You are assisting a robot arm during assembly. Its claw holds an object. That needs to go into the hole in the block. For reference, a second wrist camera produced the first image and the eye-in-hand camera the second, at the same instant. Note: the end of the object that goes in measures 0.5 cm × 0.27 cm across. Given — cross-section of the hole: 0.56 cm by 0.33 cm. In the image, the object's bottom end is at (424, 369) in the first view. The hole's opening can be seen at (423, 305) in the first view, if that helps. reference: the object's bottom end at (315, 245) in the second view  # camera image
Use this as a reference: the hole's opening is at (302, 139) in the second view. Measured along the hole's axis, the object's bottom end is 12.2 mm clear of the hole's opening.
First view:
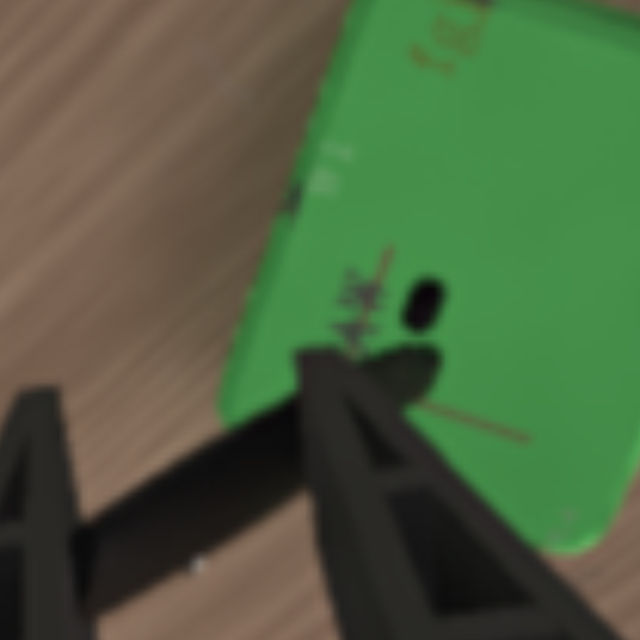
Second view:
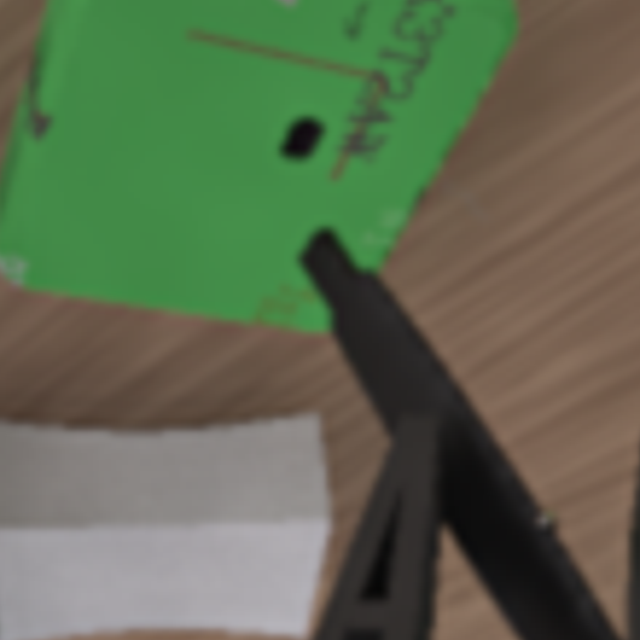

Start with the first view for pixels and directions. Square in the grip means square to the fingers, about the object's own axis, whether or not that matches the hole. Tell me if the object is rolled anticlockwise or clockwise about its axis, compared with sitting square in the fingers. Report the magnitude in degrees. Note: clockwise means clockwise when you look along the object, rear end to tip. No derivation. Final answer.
clockwise, 31°
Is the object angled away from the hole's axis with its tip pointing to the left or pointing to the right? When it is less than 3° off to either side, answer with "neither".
right
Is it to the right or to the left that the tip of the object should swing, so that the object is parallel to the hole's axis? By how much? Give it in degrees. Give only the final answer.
left, 24°
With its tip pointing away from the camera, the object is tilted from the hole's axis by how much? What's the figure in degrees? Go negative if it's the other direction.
+9
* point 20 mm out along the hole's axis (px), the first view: (424, 411)
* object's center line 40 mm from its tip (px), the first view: (151, 533)
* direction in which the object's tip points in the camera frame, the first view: [0.62, -0.17, 0.77]
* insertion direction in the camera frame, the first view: [0.23, -0.34, 0.91]
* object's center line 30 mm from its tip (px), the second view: (502, 535)
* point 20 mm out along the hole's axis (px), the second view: (324, 320)
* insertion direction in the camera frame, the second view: [-0.16, -0.86, 0.49]
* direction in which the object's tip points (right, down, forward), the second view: [-0.53, -0.81, 0.25]
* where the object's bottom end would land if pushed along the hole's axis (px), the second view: (302, 137)
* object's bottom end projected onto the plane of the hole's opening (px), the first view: (423, 308)
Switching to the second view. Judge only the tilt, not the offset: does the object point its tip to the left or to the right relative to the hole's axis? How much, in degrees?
left, 23°
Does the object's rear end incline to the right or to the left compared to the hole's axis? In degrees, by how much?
right, 23°
